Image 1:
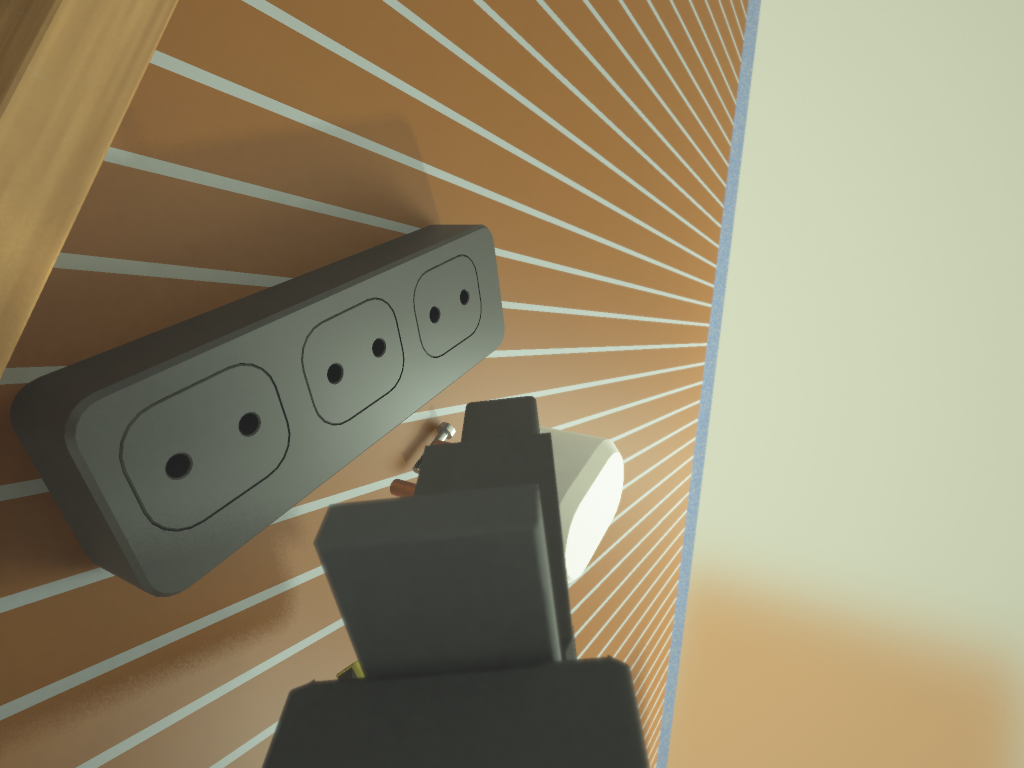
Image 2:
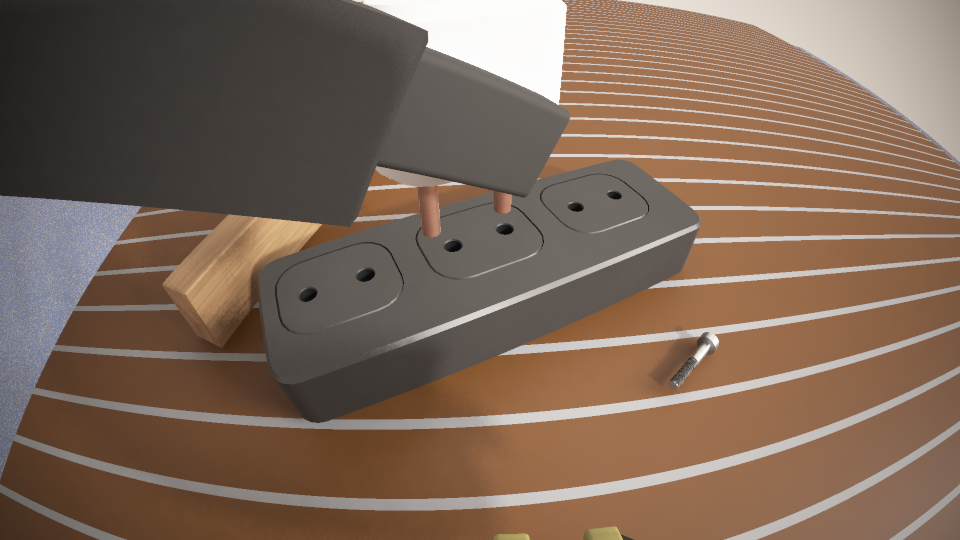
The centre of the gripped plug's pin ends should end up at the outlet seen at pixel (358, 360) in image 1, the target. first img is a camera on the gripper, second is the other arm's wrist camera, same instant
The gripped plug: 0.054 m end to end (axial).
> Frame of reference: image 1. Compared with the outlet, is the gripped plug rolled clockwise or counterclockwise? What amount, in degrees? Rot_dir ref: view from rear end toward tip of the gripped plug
2 degrees counterclockwise

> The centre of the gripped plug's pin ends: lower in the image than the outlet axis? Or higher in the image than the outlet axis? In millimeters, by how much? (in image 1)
26.4 mm lower
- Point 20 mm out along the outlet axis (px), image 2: (478, 186)
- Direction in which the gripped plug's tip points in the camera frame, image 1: [-0.87, -0.13, 0.48]
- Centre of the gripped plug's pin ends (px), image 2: (468, 221)
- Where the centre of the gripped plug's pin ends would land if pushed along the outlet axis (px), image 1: (343, 447)
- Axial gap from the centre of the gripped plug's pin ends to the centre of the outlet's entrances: 27.5 mm
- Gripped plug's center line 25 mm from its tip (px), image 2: (465, 127)
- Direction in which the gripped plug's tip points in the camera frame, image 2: [0.01, 0.71, 0.70]
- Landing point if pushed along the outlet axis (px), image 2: (470, 297)
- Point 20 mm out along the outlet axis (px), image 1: (410, 367)
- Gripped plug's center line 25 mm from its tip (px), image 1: (492, 485)
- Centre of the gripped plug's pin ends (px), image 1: (415, 465)
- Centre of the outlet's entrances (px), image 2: (479, 236)

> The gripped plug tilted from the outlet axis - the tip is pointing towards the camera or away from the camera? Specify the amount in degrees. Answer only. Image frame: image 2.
0 degrees
